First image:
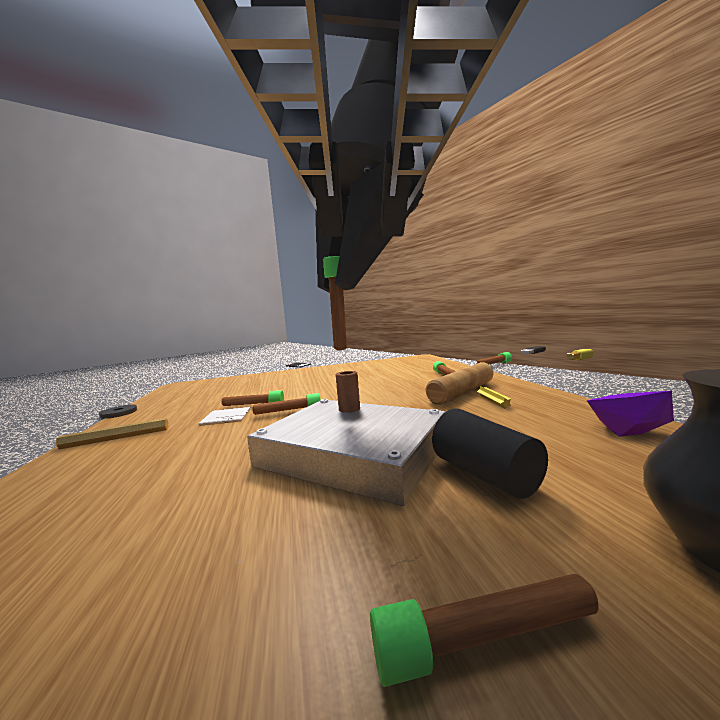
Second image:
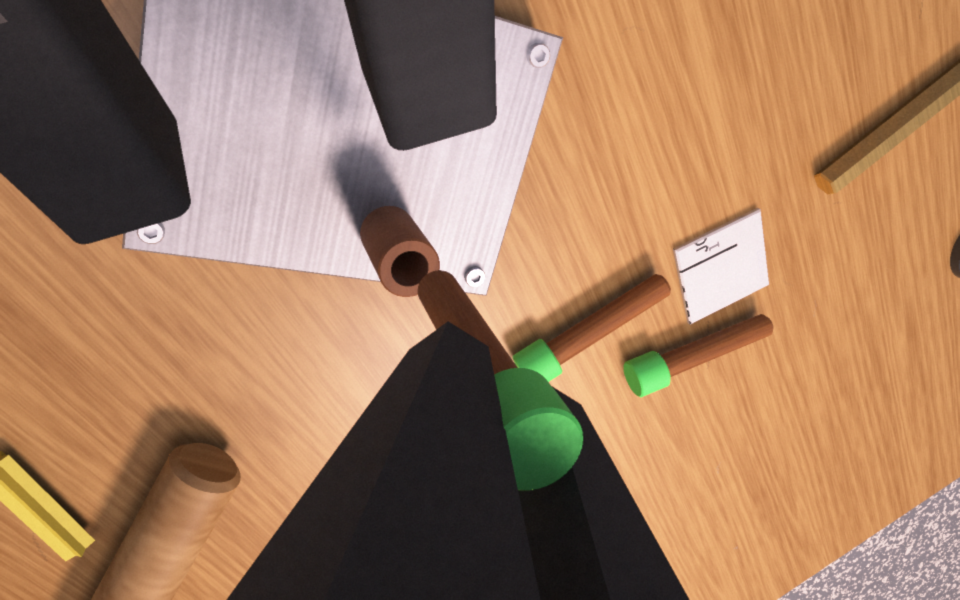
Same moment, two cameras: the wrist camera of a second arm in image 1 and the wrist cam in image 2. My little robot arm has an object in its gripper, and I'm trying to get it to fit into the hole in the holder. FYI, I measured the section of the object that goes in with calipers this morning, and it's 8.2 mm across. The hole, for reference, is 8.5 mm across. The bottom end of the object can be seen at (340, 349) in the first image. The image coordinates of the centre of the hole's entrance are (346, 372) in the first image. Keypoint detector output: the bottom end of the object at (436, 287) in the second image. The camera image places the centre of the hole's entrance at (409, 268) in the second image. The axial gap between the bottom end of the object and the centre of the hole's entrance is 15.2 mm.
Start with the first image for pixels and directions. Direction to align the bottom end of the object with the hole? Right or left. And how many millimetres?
2 mm right

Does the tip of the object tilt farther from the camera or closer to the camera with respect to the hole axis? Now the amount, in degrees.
1.2° farther

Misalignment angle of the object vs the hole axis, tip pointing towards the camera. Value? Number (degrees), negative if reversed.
-1.2

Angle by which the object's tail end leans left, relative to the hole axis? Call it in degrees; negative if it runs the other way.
-0.9

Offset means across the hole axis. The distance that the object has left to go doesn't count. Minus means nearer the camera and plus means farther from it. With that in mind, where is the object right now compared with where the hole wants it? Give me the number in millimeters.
-1 mm
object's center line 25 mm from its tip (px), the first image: (337, 308)
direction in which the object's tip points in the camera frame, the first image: [0.06, 0.98, 0.17]
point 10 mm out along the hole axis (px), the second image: (421, 287)
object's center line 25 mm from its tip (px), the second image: (472, 345)
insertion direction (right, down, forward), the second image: [-0.32, -0.42, 0.85]
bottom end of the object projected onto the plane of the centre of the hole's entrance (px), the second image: (418, 258)
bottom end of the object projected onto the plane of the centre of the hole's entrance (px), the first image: (342, 373)

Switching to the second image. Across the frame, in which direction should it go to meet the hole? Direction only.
left

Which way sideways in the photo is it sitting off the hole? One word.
right

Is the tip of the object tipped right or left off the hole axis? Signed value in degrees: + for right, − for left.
1.2
